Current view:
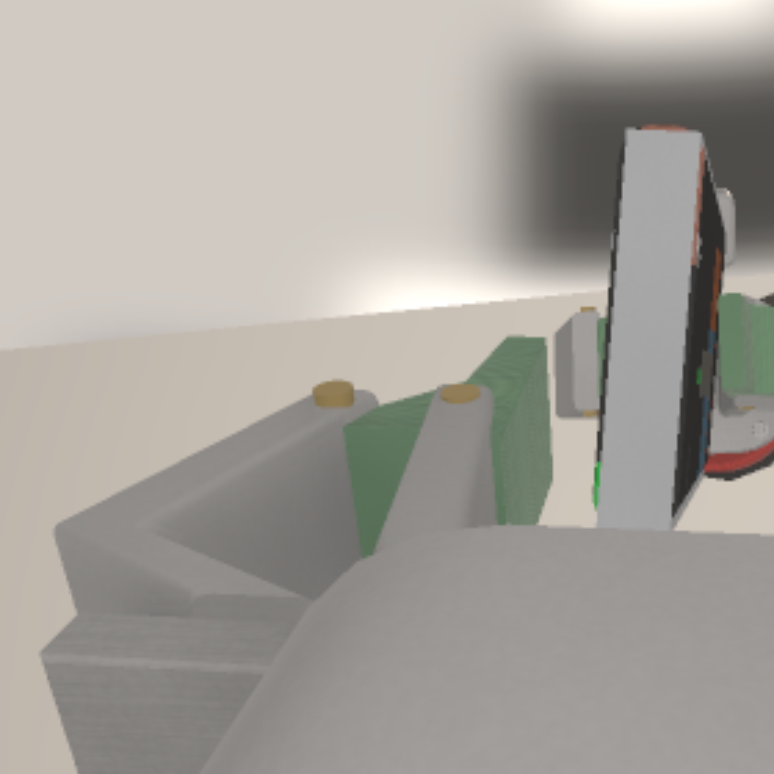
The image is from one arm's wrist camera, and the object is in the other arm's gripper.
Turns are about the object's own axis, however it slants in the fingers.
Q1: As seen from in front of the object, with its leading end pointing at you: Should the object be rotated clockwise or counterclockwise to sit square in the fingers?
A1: Counterclockwise
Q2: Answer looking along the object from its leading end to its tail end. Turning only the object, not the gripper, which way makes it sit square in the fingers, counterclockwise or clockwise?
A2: Counterclockwise
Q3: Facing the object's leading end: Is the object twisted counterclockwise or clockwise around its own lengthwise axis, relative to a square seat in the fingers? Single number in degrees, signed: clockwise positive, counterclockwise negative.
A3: 7
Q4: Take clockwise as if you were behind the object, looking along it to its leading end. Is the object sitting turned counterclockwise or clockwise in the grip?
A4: Counterclockwise
